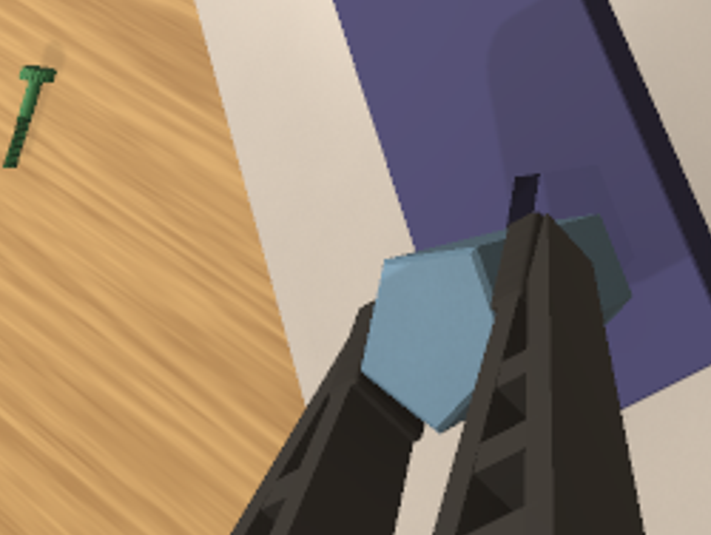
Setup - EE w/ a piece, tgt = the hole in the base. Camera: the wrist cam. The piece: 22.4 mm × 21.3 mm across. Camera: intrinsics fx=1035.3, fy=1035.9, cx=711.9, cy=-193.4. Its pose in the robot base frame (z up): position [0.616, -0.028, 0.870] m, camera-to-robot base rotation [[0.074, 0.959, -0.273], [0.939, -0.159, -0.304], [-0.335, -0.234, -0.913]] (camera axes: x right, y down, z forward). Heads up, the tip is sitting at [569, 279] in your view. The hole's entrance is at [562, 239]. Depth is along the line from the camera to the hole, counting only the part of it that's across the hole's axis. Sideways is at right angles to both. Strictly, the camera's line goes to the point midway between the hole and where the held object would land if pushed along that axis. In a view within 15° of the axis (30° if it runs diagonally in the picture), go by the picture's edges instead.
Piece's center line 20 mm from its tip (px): [513, 301]
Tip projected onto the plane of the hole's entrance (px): [577, 276]
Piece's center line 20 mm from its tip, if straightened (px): [507, 303]
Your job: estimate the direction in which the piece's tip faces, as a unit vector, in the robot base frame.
[0.02, -0.04, -1.00]
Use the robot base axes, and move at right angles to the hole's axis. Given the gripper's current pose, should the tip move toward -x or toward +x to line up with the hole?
-x
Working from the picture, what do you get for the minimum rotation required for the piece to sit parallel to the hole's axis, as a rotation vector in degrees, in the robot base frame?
[3, 1, 0]
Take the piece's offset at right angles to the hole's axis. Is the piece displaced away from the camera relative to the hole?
No
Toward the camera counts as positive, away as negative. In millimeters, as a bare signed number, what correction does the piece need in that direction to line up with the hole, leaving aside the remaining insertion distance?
-1.0
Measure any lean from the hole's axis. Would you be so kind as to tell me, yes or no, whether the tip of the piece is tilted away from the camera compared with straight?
Yes
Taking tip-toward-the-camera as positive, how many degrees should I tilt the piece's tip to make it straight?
3 degrees
